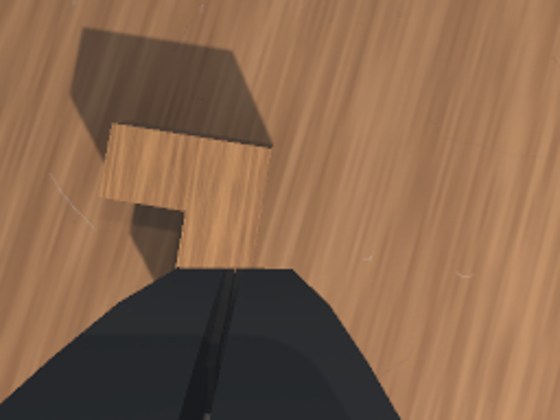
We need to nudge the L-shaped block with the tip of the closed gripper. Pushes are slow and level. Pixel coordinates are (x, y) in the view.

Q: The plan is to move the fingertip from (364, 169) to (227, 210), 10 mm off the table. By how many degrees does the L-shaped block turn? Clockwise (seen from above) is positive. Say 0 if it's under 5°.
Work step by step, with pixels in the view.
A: In the view, it goes mostly left.
The center of mass is at (201, 215).
The push's line passes through the center of mass.
Pushing left, through the center of mass, slides it with almost no turn.
Answer: 0
